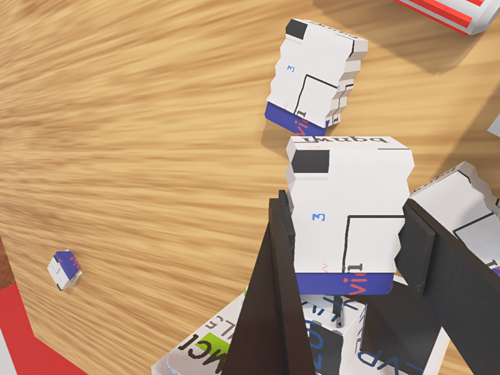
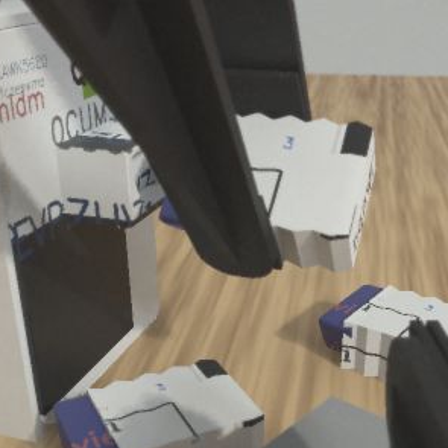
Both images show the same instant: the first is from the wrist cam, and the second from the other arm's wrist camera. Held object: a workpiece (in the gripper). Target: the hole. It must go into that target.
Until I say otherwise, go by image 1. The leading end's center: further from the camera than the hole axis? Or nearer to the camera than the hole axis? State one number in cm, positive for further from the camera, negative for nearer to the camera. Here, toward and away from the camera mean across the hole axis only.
-0.7

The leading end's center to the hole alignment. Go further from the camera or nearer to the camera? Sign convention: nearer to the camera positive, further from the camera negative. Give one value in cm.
-0.7

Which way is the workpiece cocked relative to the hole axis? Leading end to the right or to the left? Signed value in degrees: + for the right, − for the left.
0

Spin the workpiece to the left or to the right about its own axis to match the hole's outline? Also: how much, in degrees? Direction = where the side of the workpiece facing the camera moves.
37° left

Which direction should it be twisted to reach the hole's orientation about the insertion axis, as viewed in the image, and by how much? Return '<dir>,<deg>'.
clockwise,37
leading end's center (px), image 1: [333, 281]
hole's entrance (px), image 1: [304, 295]
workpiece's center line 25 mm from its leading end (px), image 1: [339, 218]
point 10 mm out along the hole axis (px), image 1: [305, 273]
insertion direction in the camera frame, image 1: [0.00, 0.93, 0.36]
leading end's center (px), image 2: [183, 179]
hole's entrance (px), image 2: [162, 170]
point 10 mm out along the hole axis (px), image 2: [192, 173]
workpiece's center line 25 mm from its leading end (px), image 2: [268, 189]
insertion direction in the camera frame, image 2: [-0.95, -0.14, 0.28]
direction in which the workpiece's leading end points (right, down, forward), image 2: [-0.95, -0.15, 0.27]
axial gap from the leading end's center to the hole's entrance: 1.2 cm
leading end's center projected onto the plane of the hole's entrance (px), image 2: [143, 175]
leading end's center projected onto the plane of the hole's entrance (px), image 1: [330, 310]
